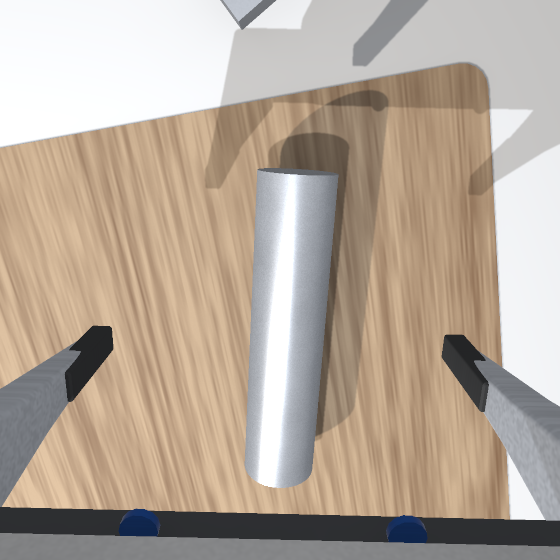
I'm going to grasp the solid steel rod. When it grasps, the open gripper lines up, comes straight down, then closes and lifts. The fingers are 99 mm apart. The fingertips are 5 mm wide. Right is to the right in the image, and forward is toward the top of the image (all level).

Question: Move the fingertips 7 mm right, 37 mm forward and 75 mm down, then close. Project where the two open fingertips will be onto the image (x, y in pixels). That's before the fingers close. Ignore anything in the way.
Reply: [178, 188] and [410, 194]

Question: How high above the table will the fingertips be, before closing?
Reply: 15 mm

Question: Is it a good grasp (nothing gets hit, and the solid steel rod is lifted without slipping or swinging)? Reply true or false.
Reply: false

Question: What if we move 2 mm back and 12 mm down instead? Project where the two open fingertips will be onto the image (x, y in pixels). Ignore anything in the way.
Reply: [126, 328] and [430, 335]

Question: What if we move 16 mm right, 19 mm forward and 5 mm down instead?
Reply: [166, 272] and [496, 281]
